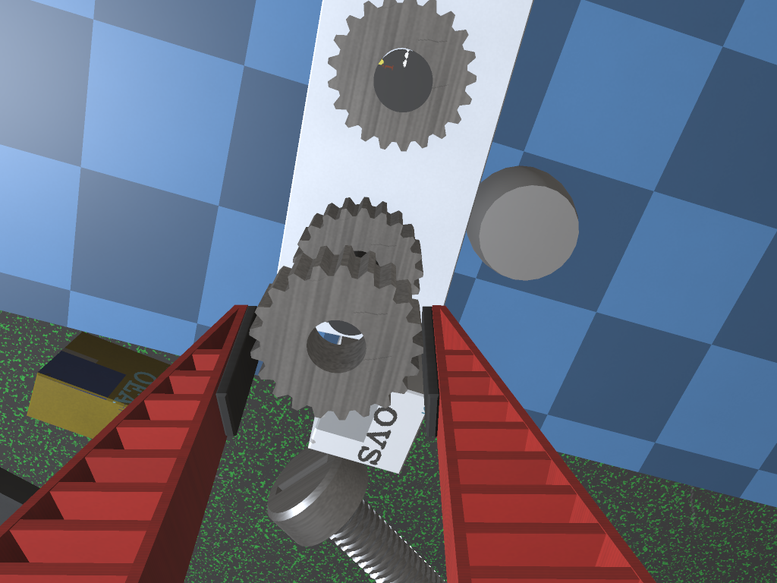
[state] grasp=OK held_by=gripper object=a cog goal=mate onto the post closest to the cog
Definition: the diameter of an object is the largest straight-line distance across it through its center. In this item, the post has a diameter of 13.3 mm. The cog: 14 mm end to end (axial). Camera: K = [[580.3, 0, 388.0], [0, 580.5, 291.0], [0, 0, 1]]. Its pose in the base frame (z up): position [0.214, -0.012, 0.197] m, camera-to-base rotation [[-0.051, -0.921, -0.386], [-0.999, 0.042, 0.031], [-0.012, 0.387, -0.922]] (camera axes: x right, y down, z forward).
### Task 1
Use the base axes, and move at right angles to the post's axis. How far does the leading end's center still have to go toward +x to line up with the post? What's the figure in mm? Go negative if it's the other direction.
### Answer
0
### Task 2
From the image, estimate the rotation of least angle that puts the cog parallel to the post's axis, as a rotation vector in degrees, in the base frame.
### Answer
[0, 0, 0]
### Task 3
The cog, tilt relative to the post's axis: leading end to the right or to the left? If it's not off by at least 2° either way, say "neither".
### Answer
neither
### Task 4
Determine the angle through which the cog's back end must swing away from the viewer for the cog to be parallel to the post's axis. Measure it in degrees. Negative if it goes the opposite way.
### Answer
0.0
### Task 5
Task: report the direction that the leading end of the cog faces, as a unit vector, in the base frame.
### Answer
[0.00, 0.00, -1.00]
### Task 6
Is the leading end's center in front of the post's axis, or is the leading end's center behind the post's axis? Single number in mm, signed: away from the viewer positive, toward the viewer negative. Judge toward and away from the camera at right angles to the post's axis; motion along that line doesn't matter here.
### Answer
1
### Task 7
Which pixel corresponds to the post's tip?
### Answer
[350, 313]
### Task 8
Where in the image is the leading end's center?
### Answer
[341, 320]
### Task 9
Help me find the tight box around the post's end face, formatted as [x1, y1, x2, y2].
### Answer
[325, 289, 376, 335]
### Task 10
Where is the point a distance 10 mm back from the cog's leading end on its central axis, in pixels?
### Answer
[338, 338]
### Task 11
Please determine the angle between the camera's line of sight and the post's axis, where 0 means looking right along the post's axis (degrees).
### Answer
25.2°
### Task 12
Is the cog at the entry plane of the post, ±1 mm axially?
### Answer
No
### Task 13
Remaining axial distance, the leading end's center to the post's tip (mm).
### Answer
4 mm
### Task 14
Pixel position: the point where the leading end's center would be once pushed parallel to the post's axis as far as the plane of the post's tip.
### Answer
[343, 313]
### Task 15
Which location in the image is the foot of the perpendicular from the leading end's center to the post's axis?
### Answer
[349, 320]
